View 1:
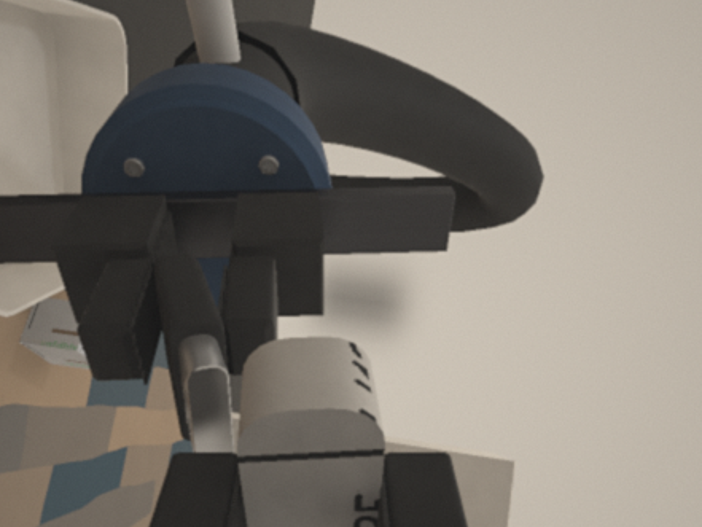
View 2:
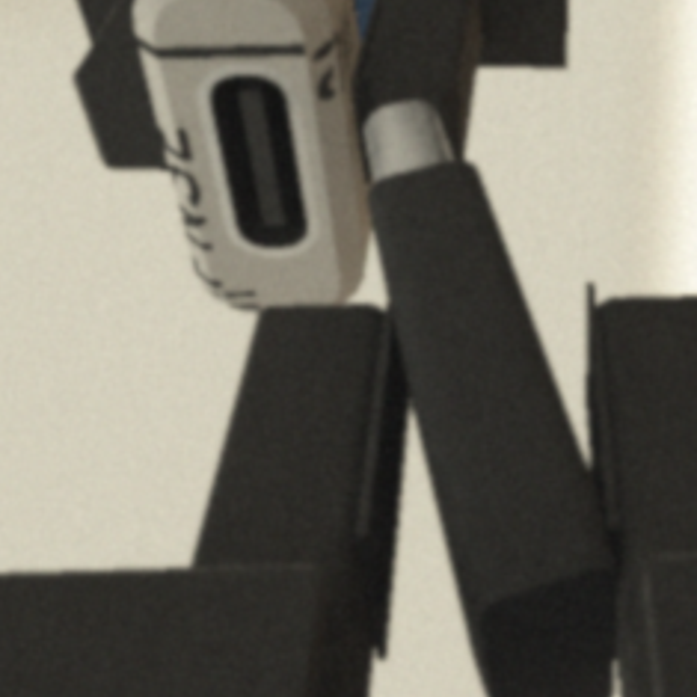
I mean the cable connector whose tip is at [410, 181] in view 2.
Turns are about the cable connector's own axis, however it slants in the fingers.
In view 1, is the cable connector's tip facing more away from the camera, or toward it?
toward
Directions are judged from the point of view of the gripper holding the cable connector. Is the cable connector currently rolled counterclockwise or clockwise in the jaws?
counterclockwise
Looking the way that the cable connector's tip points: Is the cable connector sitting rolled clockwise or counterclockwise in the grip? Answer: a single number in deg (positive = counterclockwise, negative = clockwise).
2
